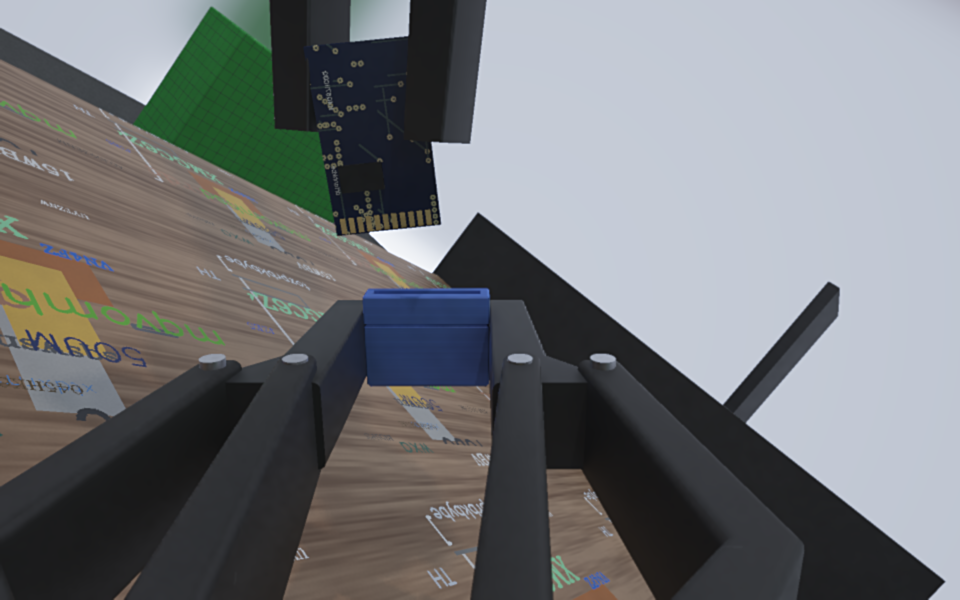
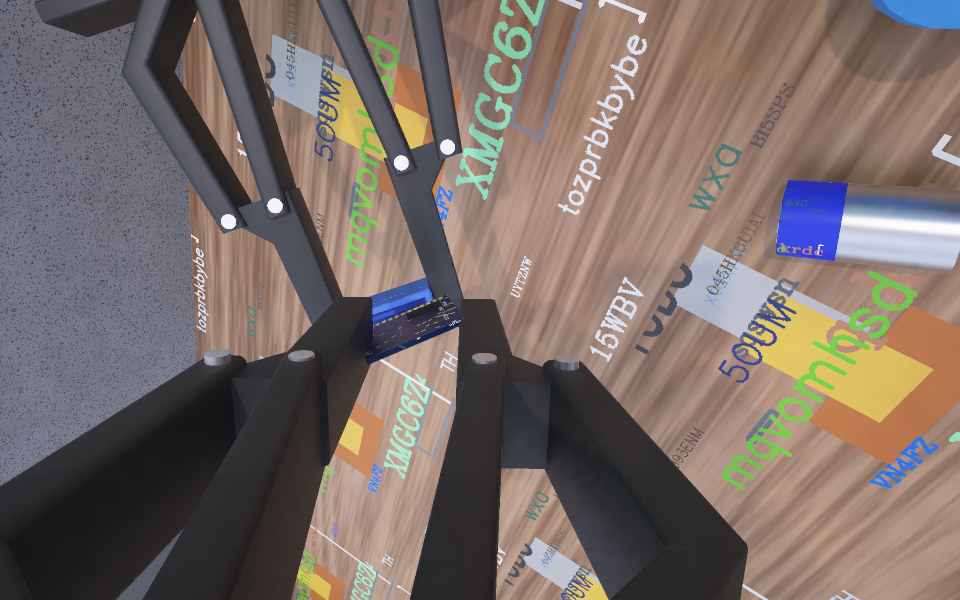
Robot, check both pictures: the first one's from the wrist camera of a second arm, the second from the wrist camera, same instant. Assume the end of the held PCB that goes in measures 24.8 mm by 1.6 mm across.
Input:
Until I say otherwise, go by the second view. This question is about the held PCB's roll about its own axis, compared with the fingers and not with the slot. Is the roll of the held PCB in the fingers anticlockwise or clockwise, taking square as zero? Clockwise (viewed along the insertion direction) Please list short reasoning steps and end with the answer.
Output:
Across its tip, its midline runs from (369, 329) to (447, 297)
Square in the fingers, that would run from (366, 313) to (450, 312)
So it's rolled about 23° anticlockwise
So: Anticlockwise
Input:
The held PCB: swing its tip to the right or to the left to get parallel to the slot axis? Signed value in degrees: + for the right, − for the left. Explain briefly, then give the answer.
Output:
Tip at (408, 313)
30 mm back along its center line: (414, 331)
If it were straight, that would be at (404, 340)
The difference has a component of 9.3 px to the right
At about 4.01 px/mm, that's 9.3 / 4.01 = 2.3 mm
Its back end leans asin(2.3 / 30) = 4° that way, so its tip points to the left
So: +4
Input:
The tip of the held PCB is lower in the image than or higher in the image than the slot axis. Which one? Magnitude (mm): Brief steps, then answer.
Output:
Tip at (408, 313), slot at (387, 315)
Gap along the axis ≈ 15.9 mm
Pushed straight in, it lands at (410, 301)
Its miss has a component of 13.0 px toward the top of the picture
Scale that way ≈ 3.03 px/mm
Offset = 13.0 / 3.03 = 4.3 mm
So: 4.3 mm higher
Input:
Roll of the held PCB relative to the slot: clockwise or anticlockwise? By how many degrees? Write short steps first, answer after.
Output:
Across its tip, its midline runs from (369, 329) to (447, 297)
Matched to the slot, that would run from (369, 327) to (448, 298)
So it's rolled about 3° anticlockwise
So: 3° anticlockwise
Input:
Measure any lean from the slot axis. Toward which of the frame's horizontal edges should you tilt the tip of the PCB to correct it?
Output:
Toward the top edge
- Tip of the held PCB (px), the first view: (389, 230)
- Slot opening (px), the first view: (426, 292)
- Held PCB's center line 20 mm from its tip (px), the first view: (376, 144)
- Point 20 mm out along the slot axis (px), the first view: (424, 211)
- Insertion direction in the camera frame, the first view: [0.00, 0.96, 0.29]
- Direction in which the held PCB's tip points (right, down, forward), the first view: [0.10, 0.94, 0.33]
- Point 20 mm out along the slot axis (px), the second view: (383, 331)
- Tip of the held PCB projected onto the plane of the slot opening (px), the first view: (392, 294)
